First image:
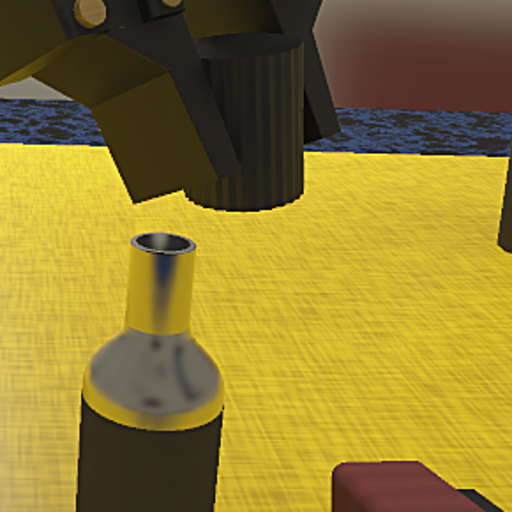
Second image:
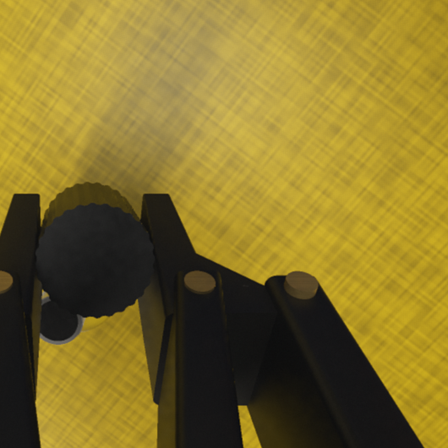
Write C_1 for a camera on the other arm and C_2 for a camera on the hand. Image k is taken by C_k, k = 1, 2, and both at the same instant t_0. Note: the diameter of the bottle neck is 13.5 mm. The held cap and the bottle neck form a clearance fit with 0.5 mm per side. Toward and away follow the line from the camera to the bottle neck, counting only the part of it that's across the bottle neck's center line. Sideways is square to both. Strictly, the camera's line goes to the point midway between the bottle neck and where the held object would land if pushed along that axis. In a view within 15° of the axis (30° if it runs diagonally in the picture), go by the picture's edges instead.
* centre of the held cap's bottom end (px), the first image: (243, 190)
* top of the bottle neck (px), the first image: (163, 242)
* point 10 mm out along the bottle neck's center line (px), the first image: (166, 195)
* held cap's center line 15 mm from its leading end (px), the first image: (240, 105)
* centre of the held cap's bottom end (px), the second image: (89, 229)
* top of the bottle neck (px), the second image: (56, 320)
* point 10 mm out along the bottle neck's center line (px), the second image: (49, 335)
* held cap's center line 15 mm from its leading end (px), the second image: (92, 247)
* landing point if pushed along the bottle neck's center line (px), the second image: (97, 213)
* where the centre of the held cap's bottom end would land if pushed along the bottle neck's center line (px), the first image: (233, 297)

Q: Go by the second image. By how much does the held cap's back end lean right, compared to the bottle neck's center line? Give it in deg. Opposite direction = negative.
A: 8

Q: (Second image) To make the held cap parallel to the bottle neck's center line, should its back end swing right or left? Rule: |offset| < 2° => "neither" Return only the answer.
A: left

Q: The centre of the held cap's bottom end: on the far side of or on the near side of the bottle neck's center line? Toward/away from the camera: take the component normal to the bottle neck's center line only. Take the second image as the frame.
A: near side

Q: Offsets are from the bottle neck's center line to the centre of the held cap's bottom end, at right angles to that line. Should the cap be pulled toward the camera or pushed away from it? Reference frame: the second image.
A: pushed
